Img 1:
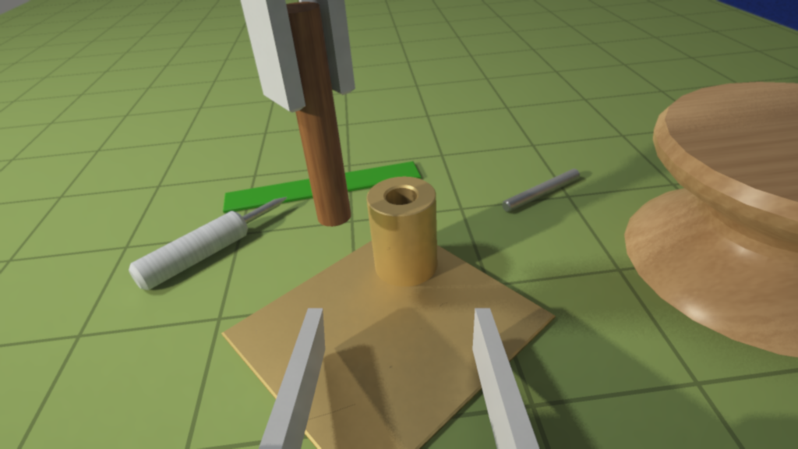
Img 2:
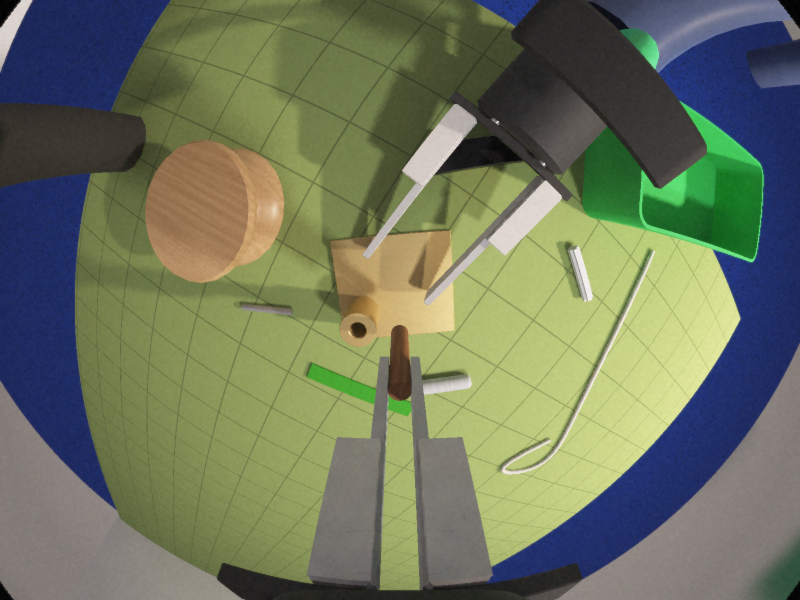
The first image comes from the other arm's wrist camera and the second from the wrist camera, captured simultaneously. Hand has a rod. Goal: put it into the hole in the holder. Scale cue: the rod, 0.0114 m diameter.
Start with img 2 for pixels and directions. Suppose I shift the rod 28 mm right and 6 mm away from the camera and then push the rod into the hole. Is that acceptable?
Not yet. That move goes the wrong way. Move the rod 28 mm left and 6 mm away from the camera. Then guide it straight in.
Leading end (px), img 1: (334, 216)
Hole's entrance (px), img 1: (401, 194)
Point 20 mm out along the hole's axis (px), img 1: (397, 146)
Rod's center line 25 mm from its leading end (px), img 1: (322, 150)
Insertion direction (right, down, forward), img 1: [0.06, 0.79, 0.61]
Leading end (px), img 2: (399, 332)
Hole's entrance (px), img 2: (357, 330)
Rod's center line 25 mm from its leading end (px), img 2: (399, 350)
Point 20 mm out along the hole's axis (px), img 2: (353, 343)
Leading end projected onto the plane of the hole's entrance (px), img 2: (399, 329)
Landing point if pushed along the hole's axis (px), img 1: (336, 228)
